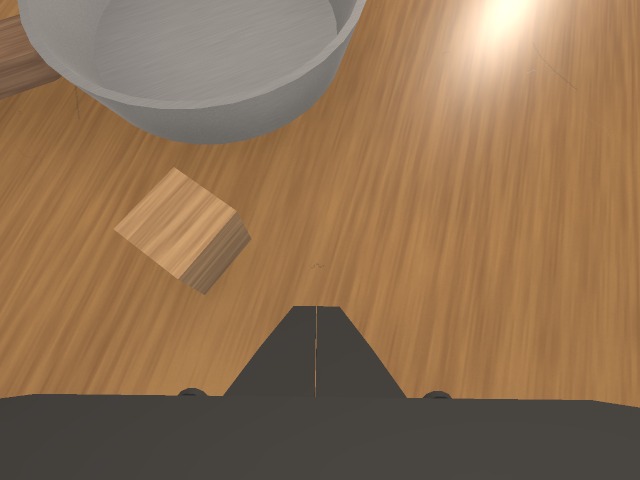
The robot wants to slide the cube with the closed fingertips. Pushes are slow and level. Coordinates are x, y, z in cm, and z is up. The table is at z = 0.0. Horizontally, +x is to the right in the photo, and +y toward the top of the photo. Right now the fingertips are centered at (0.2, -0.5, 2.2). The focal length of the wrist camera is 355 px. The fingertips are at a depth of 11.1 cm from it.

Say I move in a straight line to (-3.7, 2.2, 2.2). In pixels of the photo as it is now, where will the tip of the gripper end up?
(203, 241)

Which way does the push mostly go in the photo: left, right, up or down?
left

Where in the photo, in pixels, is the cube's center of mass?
(190, 234)

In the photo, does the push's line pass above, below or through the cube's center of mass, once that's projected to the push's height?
Through it

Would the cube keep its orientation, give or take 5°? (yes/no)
yes
